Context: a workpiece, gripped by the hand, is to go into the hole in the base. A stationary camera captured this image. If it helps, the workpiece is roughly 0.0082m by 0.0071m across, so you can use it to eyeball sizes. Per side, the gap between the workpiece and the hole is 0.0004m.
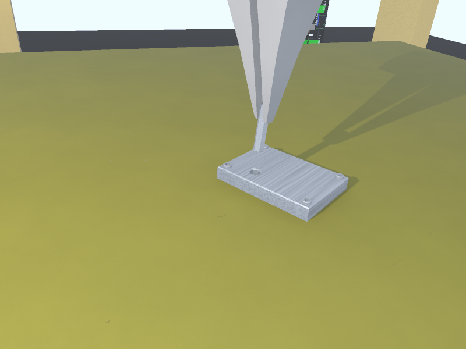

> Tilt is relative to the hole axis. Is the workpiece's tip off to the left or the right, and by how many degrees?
The left, 4°
